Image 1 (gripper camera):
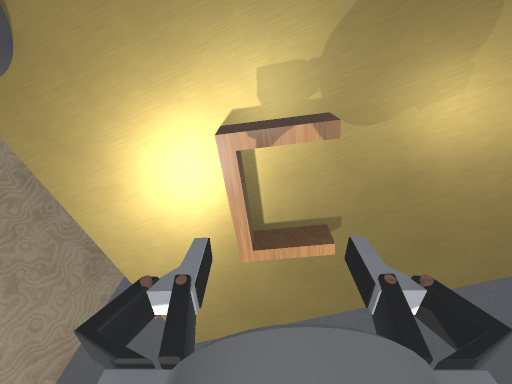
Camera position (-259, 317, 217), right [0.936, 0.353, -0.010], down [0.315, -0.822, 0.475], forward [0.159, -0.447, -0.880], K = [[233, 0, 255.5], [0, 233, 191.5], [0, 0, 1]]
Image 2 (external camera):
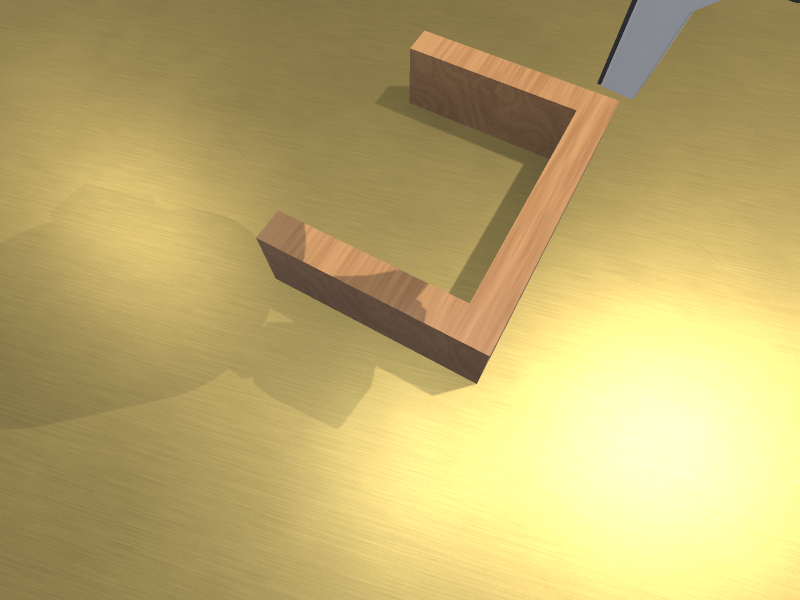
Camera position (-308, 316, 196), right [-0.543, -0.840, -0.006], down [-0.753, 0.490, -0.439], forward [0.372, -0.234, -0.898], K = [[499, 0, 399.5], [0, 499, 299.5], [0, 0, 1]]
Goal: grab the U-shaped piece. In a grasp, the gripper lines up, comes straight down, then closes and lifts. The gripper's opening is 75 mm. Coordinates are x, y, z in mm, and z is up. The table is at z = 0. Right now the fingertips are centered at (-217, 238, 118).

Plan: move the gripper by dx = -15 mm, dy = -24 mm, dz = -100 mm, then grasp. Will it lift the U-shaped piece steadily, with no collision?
Yes

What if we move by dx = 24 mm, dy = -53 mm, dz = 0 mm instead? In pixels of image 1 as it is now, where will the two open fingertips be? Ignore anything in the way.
(223, 314) and (335, 314)

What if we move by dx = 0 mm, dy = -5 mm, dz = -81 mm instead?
(226, 188) and (312, 187)
